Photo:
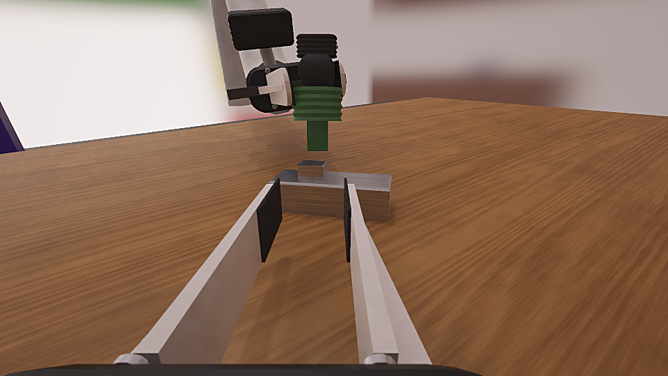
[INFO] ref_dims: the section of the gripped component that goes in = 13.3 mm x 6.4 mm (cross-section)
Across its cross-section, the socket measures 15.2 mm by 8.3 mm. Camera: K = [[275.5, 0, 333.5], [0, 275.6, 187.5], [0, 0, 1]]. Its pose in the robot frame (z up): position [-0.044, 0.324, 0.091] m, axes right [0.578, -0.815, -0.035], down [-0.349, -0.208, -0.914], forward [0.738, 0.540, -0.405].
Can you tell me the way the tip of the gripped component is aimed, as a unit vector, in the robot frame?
[-0.17, -0.08, -0.98]

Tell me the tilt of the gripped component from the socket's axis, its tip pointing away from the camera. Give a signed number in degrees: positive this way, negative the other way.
-10

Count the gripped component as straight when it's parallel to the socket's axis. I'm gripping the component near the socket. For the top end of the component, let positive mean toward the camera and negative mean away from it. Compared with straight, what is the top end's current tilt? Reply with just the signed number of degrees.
-10

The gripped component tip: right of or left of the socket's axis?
Right

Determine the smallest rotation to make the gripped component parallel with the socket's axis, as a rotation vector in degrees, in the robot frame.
[4, -10, 0]

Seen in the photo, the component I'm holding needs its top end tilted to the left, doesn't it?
Yes

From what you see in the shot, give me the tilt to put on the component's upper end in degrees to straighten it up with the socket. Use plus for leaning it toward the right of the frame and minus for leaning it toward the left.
-3°

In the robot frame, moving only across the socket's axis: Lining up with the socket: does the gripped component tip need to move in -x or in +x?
-x

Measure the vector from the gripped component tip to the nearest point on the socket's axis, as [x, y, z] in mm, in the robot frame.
[-2.4, 3.0, 0.0]

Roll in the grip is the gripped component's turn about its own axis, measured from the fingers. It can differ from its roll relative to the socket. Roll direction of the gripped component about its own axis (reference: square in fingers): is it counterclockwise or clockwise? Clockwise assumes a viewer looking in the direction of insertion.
Clockwise

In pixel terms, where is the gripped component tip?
[317, 150]

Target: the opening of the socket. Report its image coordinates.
[312, 163]

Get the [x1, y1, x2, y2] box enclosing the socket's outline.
[299, 160, 325, 165]

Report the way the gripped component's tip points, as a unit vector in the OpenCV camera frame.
[0.00, 0.97, 0.23]

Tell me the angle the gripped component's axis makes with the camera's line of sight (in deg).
85°

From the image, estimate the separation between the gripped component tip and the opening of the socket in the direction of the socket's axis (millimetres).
8.4 mm

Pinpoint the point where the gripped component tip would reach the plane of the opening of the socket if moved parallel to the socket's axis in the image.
[318, 162]

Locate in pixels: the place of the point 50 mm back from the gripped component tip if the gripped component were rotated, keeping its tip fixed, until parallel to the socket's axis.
[312, 66]
